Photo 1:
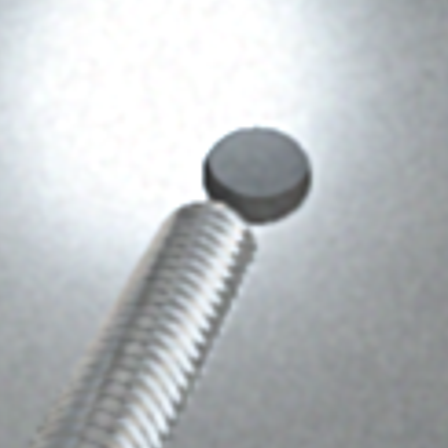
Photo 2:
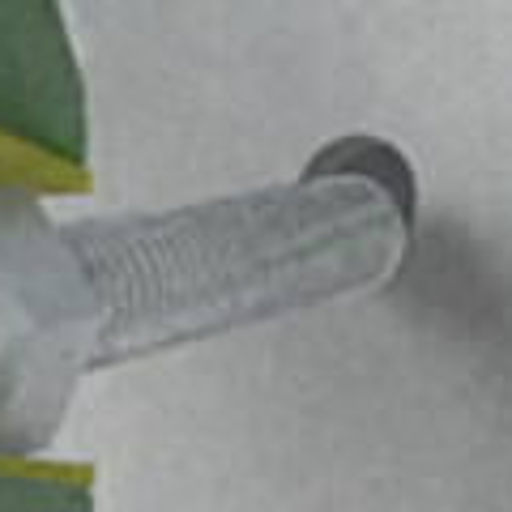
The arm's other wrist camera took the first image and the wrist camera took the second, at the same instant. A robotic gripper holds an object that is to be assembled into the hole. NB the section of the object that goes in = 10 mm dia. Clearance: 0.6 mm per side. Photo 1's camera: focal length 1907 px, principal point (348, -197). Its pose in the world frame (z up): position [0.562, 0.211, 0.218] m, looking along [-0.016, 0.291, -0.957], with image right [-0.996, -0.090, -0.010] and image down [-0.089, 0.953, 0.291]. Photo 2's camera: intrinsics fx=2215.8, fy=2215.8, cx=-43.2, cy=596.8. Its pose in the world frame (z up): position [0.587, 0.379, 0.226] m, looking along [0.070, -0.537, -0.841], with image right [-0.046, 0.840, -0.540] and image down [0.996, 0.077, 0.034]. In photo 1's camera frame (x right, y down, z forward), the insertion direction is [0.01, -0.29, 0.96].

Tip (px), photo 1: (208, 243)
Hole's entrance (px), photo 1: (256, 175)
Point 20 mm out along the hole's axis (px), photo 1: (243, 281)
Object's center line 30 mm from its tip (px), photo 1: (110, 426)
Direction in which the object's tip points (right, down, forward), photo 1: [0.20, -0.28, 0.94]
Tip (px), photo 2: (348, 235)
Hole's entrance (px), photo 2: (354, 200)
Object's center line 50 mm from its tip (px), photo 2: (46, 303)
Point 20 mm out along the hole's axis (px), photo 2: (254, 170)
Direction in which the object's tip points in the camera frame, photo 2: [0.53, -0.22, 0.82]
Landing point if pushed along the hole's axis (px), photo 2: (387, 245)
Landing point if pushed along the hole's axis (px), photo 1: (215, 200)

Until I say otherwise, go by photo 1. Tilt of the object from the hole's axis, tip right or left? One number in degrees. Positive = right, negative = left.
10.7

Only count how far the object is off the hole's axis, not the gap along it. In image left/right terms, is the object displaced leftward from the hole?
Yes

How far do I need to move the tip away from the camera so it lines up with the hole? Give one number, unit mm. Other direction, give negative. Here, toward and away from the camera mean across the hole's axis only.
-3.4

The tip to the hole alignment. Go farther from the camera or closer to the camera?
Closer
